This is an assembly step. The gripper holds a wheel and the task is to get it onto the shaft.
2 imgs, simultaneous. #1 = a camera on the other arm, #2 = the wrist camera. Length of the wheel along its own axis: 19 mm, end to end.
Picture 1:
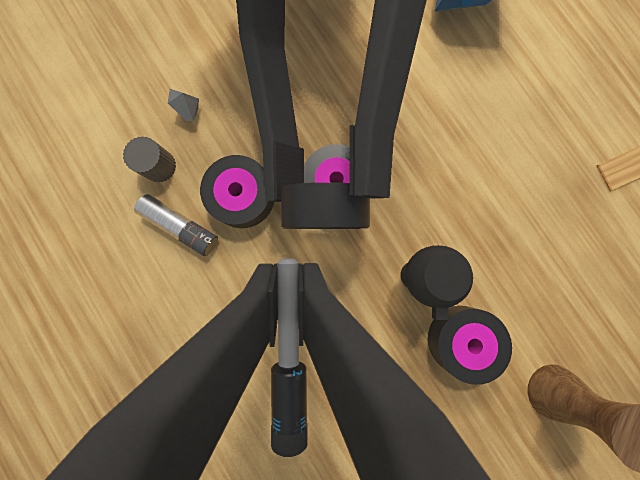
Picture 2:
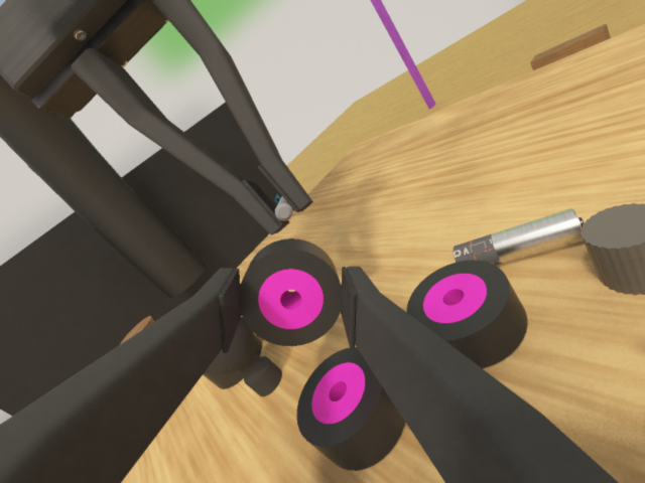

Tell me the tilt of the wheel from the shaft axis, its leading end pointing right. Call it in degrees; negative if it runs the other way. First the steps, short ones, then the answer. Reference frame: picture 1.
Leading end at [325, 228]
10 mm back along its center line: [325, 206]
If it were straight, that would be at [325, 206]
The difference has a component of 0.0 px left
At about 2.14 px/mm, that's 0.0 / 2.14 = 0.0 mm
Its rear end leans asin(0.0 / 10) = 0° that way
Final answer: 0
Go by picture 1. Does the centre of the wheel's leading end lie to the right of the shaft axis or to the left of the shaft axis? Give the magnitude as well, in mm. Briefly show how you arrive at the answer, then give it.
Leading end at [325, 228], shaft at [287, 259]
Gap along the axis ≈ 11.5 mm
Pushed straight on, it lands at [325, 252]
Its miss has a component of 37.6 px right
Scale that way ≈ 2.32 px/mm
Offset = 37.6 / 2.32 = 16.2 mm
Final answer: 16.2 mm right
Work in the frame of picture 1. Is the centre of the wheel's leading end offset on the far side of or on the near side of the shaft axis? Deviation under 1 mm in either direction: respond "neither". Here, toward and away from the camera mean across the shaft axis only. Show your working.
Leading end at [325, 228], shaft at [287, 259]
Gap along the axis ≈ 11.5 mm
Pushed straight on, it lands at [325, 252]
Its miss has a component of 5.9 px to the far side
Scale that way ≈ 0.24 px/mm
Offset = 5.9 / 0.24 = 24.6 mm
Final answer: Far side
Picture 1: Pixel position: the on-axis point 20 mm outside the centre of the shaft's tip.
[287, 207]
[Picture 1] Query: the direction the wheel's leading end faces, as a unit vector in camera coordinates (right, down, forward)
[0.00, 1.00, 0.05]
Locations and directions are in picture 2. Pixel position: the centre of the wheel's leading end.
[292, 282]
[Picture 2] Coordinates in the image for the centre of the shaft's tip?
[283, 212]
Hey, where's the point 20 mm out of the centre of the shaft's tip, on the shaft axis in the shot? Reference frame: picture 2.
[281, 220]
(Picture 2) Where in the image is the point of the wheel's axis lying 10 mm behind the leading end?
[291, 291]
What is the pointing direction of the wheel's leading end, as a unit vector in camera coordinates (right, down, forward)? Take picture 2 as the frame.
[-0.07, -0.24, 0.97]
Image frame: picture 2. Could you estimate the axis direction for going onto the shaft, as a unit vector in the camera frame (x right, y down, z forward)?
[-0.06, -0.24, 0.97]
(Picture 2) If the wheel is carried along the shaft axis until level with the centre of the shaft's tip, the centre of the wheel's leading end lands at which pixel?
[292, 273]
